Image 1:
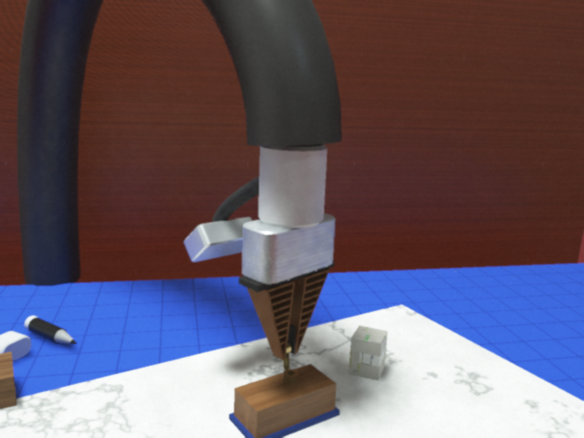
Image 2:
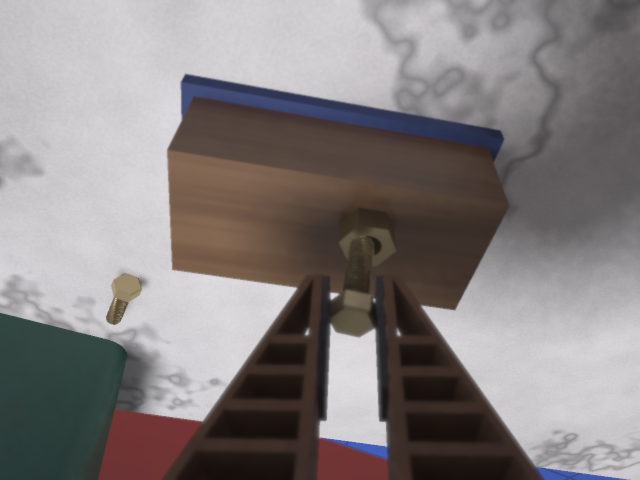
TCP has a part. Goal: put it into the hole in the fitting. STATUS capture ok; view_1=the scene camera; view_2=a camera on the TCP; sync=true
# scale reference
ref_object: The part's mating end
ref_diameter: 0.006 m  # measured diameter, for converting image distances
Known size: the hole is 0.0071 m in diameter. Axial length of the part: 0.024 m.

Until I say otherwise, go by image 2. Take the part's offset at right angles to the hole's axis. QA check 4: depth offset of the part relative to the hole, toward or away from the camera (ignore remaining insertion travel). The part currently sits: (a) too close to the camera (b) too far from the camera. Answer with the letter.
a

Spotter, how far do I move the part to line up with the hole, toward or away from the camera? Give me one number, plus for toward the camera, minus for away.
-4.2 mm

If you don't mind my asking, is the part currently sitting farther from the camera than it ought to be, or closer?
closer

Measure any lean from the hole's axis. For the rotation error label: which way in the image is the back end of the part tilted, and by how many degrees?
Left, 6°

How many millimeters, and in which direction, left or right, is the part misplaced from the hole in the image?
1.4 mm, left

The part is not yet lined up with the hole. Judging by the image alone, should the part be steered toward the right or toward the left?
Toward the right
